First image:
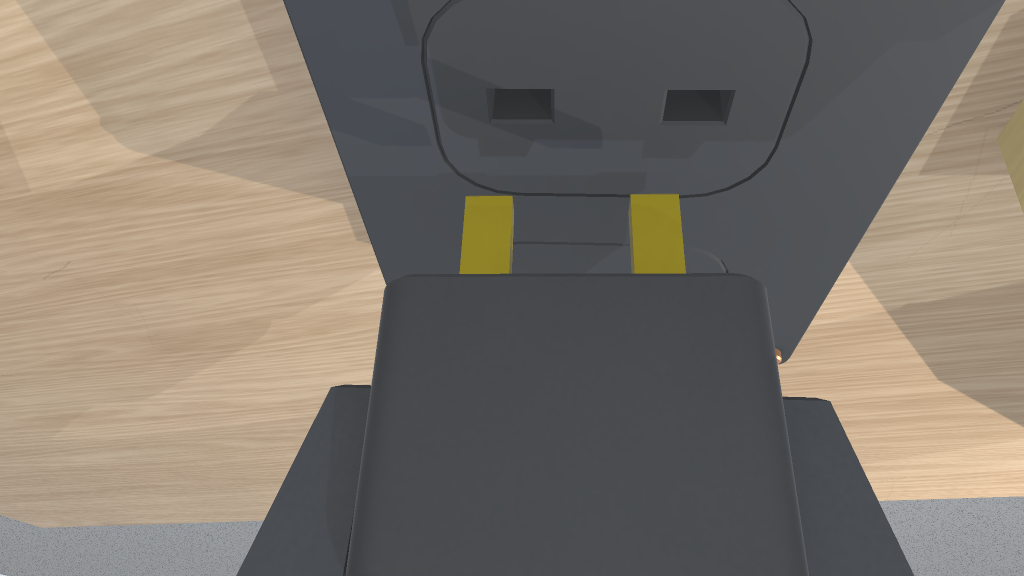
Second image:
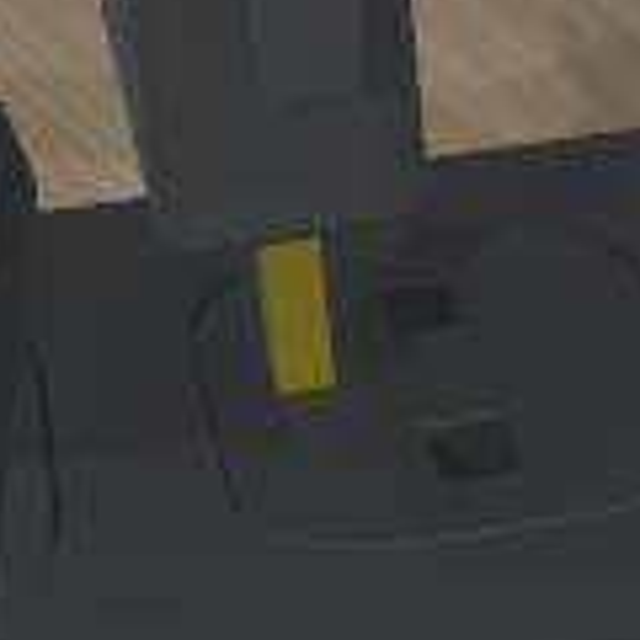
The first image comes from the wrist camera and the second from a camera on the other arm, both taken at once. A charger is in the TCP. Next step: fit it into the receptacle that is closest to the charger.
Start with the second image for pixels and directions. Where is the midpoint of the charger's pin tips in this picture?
(278, 300)

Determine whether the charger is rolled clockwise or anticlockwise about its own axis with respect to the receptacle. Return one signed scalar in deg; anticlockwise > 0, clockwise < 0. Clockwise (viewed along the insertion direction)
1

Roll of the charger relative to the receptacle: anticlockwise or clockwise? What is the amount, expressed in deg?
Anticlockwise, 1°

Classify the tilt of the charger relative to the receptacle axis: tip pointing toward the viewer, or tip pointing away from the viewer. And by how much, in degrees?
Away, 1°

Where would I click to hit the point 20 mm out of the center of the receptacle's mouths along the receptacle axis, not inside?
(428, 135)

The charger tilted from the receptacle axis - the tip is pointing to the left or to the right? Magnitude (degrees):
Right, 1°

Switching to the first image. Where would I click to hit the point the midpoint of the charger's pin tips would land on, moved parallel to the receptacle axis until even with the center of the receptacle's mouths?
(571, 167)

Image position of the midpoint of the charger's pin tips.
(571, 201)

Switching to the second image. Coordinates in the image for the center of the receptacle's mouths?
(444, 372)

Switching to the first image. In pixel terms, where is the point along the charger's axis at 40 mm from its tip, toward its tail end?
(572, 496)

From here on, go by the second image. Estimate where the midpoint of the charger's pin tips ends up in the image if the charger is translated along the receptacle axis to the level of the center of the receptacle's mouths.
(284, 367)

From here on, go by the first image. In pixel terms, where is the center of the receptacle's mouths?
(607, 107)

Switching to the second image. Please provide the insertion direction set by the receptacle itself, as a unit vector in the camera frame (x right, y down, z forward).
[0.06, 0.95, 0.31]

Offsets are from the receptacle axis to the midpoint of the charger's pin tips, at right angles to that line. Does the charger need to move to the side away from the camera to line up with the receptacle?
No

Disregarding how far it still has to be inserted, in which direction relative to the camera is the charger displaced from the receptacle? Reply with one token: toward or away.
away

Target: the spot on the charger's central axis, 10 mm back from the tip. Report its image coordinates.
(265, 184)

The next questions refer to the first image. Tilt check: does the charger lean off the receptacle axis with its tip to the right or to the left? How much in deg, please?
Left, 1°
